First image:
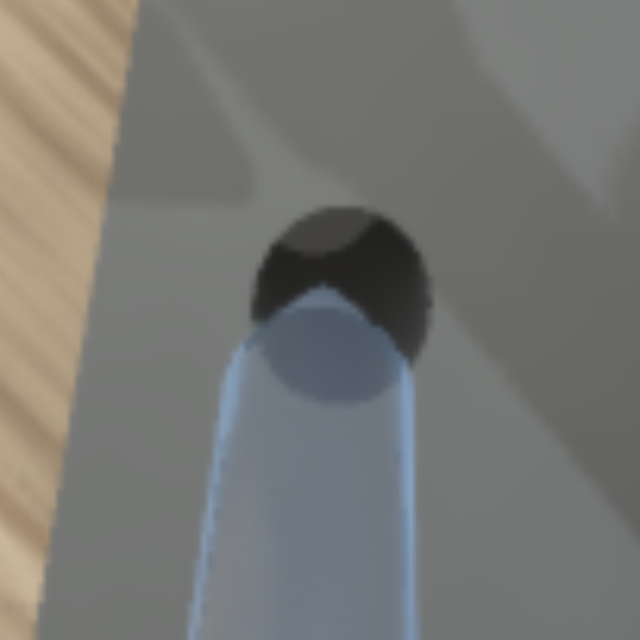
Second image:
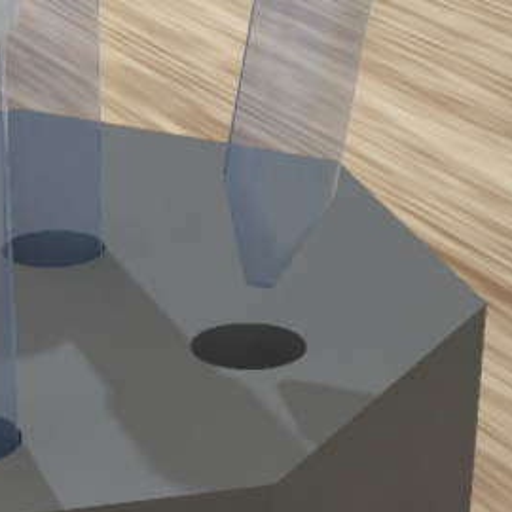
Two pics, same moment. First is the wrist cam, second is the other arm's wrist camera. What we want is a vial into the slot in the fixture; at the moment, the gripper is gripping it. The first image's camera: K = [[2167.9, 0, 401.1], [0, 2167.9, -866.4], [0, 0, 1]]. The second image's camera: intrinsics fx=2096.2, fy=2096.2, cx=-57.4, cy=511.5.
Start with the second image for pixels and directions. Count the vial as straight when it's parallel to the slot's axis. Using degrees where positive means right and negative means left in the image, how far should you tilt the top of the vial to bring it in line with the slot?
-9°
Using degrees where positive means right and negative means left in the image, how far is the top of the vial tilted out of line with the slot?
9°
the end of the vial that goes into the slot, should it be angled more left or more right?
right
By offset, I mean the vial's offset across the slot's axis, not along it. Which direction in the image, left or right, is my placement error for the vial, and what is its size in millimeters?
Right, 1 mm
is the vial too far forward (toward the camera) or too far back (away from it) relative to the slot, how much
too far forward, 2 mm
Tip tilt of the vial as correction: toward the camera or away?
As correction, the tip should be tilted 13° away from the camera.
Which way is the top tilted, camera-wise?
Away from the camera.
